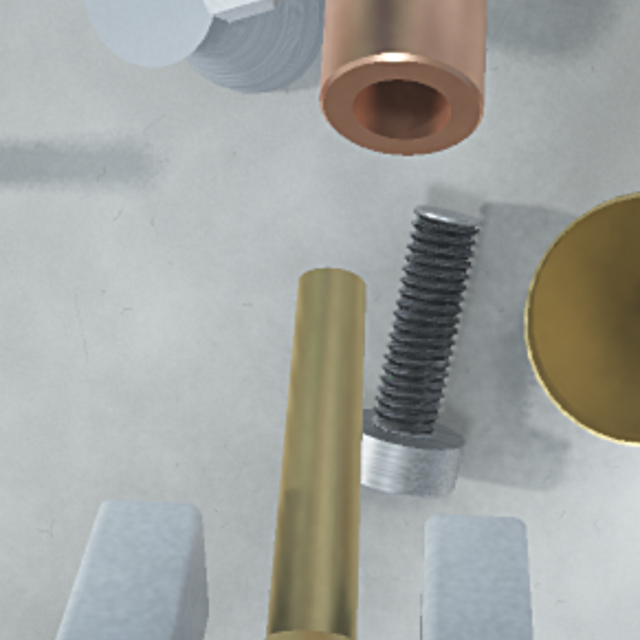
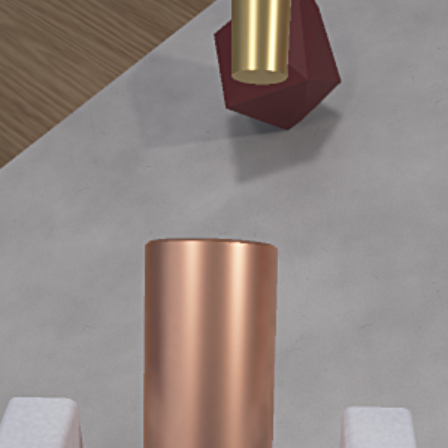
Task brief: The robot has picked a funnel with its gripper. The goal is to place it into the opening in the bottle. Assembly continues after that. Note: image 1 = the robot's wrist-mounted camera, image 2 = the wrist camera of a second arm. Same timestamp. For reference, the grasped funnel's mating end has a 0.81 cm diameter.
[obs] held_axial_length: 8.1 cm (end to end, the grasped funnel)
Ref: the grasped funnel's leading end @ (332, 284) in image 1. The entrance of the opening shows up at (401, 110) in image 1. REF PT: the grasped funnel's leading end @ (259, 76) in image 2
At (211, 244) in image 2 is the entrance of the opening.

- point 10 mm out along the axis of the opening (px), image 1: (397, 201)
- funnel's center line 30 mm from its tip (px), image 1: (314, 589)
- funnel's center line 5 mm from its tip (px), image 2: (260, 31)
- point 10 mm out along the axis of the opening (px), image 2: (213, 159)
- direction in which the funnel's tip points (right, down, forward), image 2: [-0.03, 0.99, 0.14]
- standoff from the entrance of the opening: 19 mm
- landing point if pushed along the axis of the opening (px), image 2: (255, 244)
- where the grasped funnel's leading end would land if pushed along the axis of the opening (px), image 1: (342, 109)
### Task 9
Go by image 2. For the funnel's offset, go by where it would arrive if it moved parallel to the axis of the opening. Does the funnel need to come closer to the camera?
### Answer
No.
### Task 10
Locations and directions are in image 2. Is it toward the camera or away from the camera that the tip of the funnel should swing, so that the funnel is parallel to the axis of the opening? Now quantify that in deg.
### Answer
0°
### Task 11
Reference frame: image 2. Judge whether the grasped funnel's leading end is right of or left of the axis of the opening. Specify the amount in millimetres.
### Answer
right, 5 mm
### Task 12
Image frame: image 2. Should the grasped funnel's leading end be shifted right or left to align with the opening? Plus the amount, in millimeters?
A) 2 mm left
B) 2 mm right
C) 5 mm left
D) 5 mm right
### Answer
C
